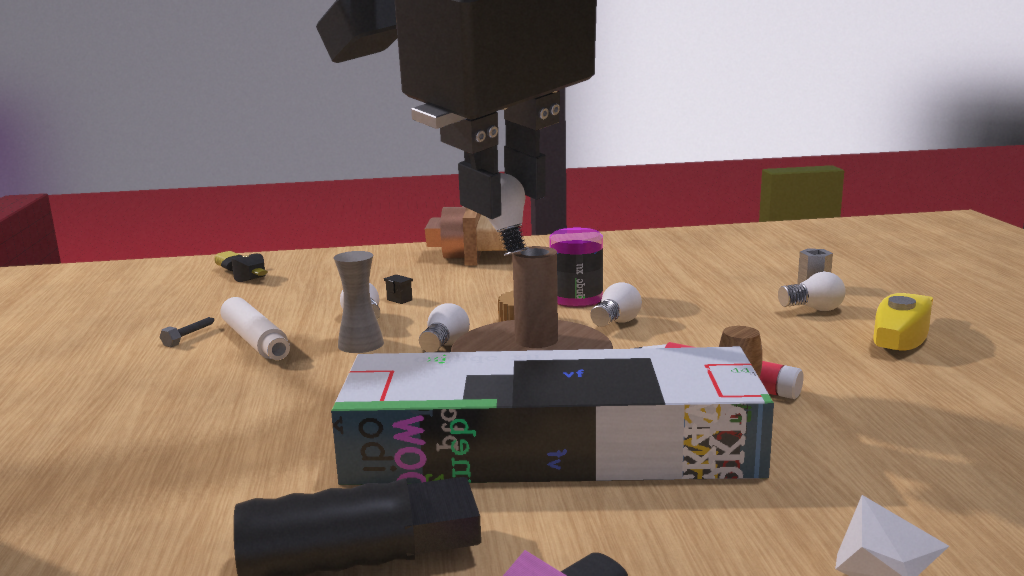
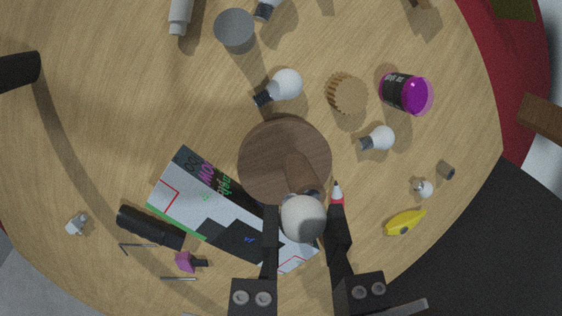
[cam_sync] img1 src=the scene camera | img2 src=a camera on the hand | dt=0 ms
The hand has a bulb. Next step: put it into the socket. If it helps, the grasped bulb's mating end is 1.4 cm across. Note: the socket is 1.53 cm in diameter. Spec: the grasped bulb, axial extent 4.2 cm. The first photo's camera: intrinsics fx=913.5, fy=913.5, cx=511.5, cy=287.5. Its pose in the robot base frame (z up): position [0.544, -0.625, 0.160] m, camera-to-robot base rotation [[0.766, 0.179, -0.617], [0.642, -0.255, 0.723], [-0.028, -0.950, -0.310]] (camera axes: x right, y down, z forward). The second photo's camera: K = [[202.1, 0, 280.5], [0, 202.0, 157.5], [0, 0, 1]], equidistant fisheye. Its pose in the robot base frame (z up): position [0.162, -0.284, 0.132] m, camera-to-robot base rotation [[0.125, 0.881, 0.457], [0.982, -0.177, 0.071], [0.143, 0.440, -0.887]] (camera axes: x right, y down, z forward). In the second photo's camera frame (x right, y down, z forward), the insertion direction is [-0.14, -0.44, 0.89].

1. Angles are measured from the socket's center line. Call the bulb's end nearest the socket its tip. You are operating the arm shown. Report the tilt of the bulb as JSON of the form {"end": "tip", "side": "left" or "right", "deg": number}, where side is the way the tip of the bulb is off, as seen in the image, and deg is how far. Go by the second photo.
{"end": "tip", "side": "left", "deg": 7}
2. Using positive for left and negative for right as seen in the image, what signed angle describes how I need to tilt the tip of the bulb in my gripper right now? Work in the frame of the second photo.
-7°
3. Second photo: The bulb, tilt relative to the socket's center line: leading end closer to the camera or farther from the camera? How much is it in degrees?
20° farther
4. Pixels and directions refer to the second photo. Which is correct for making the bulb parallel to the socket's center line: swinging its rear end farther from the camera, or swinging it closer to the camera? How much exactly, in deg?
20° farther
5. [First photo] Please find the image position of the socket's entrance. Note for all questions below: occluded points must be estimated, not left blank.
(534, 252)
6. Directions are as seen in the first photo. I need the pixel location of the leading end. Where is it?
(516, 252)
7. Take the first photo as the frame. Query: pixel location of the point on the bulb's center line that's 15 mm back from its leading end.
(508, 225)
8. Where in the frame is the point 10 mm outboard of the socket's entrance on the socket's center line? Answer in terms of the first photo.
(534, 233)
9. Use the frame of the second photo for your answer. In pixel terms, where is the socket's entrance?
(310, 198)
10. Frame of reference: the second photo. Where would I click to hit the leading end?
(291, 202)
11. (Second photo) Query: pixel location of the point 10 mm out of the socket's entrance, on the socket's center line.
(314, 207)
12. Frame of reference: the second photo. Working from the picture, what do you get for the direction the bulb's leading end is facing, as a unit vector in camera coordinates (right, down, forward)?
[-0.13, -0.08, 0.99]
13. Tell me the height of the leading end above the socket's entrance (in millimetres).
2
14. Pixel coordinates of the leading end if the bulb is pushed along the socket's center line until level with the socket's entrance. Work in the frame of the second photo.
(291, 200)
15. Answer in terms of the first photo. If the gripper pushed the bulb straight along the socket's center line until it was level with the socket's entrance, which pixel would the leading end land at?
(516, 257)
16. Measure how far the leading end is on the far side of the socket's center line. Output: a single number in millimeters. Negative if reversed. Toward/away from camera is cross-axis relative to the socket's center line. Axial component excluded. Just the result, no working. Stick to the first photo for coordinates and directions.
-9
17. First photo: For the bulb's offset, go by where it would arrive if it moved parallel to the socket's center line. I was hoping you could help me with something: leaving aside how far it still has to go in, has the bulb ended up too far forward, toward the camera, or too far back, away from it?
forward
